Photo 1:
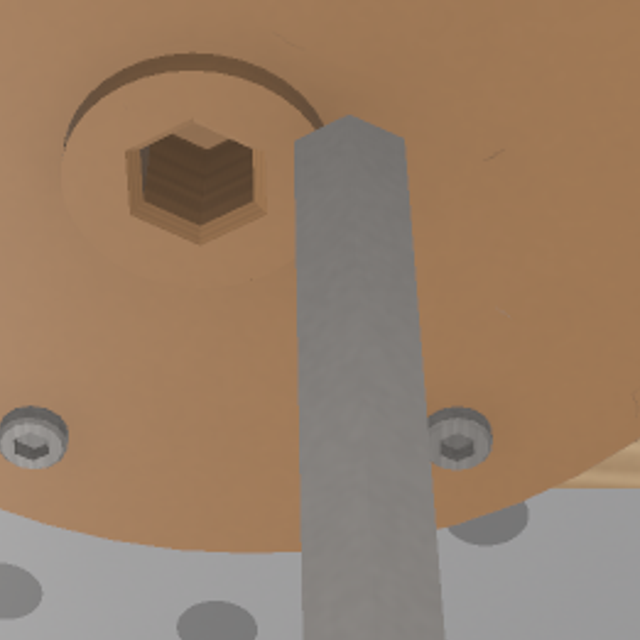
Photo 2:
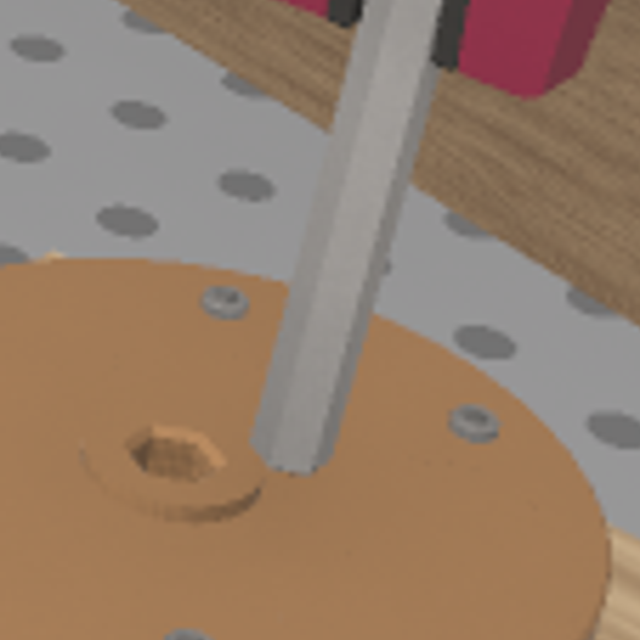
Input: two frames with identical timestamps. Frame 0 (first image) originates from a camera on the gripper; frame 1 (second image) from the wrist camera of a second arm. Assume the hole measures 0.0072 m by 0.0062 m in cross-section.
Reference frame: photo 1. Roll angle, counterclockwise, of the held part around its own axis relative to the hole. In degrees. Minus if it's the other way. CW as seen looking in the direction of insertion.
0
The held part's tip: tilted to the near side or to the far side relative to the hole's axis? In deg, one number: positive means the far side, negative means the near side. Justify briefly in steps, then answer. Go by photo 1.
Tip at (349, 160)
30 mm back along its center line: (369, 576)
If it were straight, that would be at (347, 569)
The difference has a component of 5.9 px to the far side
At about 16.16 px/mm, that's 5.9 / 16.16 = 0.4 mm
Its back end leans asin(0.4 / 30) = 1° that way, so its tip points to the near side
Answer: -1
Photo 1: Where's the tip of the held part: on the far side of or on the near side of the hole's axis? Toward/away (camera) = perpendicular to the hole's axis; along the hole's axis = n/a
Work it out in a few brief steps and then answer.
Photo 1: tip at (349, 160), hole at (196, 183)
Photo 2: tip at (289, 454), hole at (174, 453)
Let g be the gap along the axis, d the offset away from photo 1's camera, and s the offset to the right in photo 1
s ≈ 8.2 mm
In photo 1 it looks -1.9 mm out along the axis: 0.6 g + 0.8 d - 0.04 s = -1.9
In photo 2 it looks 1.9 mm out along the axis: 0.84 g - 0.47 d - 0.27 s = 1.9
Solving: g = 2.7 mm, d = -4.0 mm
Answer: Near side
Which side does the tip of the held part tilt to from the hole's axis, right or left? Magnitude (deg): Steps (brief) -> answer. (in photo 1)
Tip at (349, 160)
30 mm back along its center line: (369, 576)
If it were straight, that would be at (347, 569)
The difference has a component of 22.7 px right
At about 23.08 px/mm, that's 22.7 / 23.08 = 1.0 mm
Its back end leans asin(1.0 / 30) = 2° that way, so its tip points left
Answer: Left, 2°
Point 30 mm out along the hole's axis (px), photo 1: (160, 579)
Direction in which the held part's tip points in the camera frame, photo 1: [0.00, -0.60, 0.80]
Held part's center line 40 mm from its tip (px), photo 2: (404, 29)
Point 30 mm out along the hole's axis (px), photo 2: (242, 138)
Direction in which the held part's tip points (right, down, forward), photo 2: [-0.16, 0.84, 0.53]
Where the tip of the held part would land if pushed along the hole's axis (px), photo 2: (282, 481)
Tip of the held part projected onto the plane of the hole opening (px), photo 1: (349, 131)
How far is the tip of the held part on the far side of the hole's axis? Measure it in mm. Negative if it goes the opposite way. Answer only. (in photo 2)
-0.5
